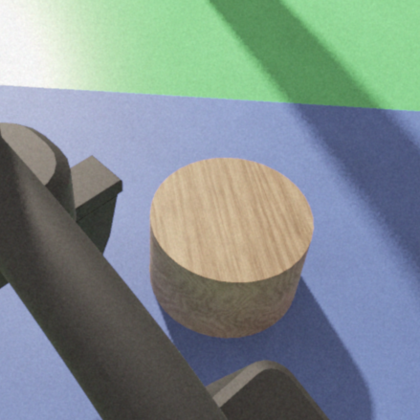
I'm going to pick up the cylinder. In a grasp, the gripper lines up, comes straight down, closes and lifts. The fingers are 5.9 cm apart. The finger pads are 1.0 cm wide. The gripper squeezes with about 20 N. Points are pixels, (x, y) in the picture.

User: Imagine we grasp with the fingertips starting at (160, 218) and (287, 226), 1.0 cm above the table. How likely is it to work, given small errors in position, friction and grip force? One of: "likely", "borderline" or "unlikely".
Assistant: borderline
